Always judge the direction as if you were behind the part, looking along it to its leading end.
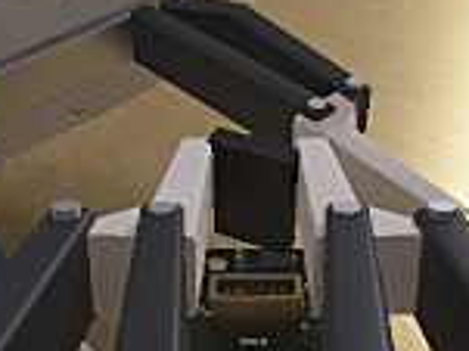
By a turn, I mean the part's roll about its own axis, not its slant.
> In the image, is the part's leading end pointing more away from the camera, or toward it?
away

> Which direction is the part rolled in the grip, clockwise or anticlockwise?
clockwise

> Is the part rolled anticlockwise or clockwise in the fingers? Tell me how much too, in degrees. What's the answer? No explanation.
26 deg clockwise
